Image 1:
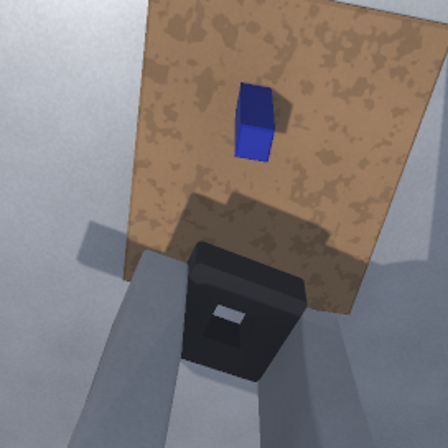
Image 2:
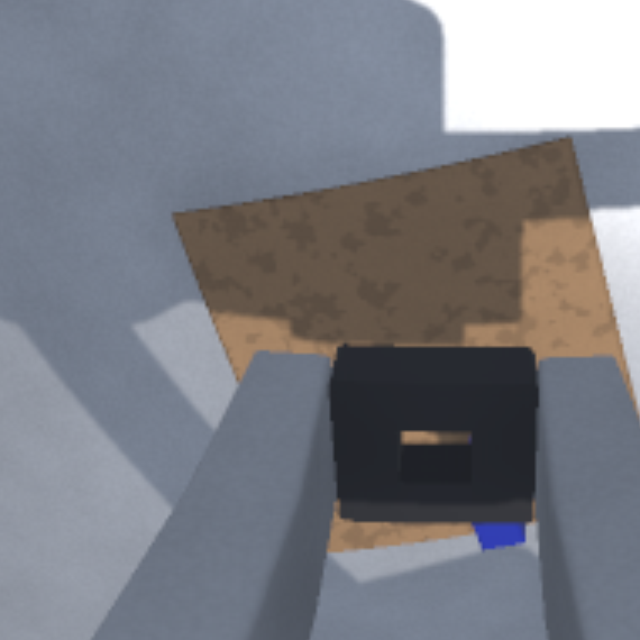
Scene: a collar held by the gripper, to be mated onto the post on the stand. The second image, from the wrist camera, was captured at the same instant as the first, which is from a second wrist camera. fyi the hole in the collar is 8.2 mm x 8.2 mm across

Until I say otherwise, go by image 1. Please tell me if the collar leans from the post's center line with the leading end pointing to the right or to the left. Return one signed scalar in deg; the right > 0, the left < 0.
-1

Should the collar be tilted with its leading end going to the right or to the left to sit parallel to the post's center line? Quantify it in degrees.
1 degree right

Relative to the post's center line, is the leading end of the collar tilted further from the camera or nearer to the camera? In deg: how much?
0 degrees

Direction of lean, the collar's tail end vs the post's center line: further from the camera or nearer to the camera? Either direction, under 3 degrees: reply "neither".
neither

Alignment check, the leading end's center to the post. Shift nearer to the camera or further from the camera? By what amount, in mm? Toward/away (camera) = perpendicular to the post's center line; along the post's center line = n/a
29.6 mm nearer

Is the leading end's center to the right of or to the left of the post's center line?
Left

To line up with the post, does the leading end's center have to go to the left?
No

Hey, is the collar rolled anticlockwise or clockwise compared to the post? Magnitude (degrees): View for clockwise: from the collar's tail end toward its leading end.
14 degrees clockwise

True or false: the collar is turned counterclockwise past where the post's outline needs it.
False
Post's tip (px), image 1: (254, 144)
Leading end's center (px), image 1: (229, 302)
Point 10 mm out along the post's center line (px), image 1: (255, 170)
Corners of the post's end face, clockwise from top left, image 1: (242, 127), (272, 133), (266, 161), (236, 156)
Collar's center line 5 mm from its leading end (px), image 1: (229, 318)
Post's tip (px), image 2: (499, 534)
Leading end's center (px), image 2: (436, 418)
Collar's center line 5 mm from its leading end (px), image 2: (435, 444)
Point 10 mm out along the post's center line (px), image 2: (502, 583)
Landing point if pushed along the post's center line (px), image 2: (437, 382)
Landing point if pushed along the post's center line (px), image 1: (230, 280)
